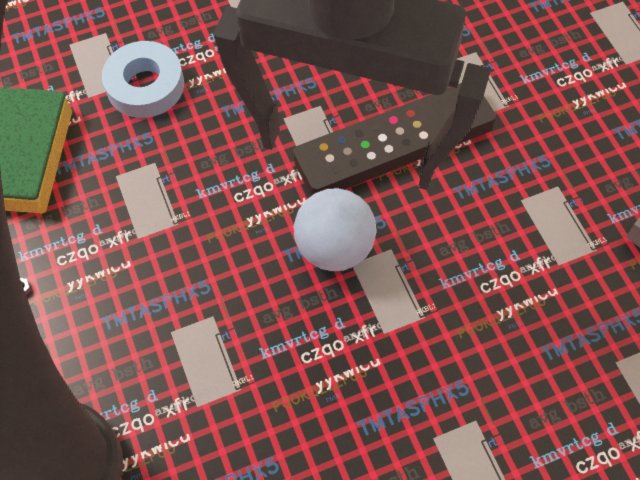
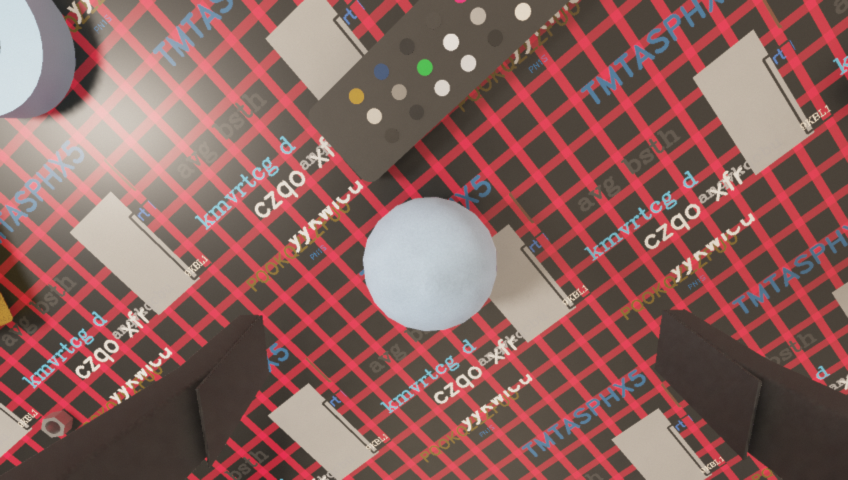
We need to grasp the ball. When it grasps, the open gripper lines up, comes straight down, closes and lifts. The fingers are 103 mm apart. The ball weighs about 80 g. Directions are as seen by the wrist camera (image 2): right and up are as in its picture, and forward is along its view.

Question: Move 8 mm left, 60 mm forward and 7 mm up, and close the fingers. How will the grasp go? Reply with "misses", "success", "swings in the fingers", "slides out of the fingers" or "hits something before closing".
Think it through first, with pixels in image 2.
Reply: Open fingertips: (301, 292) and (557, 288)
Their height above the table: 66 mm
Way in: clear.
Between the pads: nothing. They close 3 mm short of it.
Answer: misses
